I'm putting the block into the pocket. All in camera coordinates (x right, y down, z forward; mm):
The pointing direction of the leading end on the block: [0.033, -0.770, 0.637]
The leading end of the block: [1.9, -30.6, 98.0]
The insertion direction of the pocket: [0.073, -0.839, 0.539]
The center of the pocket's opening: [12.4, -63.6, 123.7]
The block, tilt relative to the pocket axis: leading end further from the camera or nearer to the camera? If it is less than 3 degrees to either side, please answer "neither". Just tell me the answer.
further
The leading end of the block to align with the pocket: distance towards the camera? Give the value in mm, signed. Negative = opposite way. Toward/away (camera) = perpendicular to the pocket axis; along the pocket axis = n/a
-4
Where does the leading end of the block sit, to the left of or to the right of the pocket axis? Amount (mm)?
7 mm left
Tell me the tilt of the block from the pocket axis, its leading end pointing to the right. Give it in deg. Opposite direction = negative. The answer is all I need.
-2
